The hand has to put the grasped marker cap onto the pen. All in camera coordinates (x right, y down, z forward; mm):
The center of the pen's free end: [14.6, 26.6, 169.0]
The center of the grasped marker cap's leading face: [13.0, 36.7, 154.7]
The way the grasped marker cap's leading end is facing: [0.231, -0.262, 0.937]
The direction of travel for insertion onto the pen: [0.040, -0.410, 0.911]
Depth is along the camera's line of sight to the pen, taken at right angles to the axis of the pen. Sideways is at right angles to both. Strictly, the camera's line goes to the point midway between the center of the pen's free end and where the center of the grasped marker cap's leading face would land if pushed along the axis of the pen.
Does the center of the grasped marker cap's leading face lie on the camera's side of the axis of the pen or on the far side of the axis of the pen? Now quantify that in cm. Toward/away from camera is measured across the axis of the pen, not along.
0.3 cm to the far side

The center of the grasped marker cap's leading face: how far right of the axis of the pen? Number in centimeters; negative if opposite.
-0.1

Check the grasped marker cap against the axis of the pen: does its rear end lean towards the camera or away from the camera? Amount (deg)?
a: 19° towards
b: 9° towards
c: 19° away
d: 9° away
b

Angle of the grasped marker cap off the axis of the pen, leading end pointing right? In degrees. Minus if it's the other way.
10
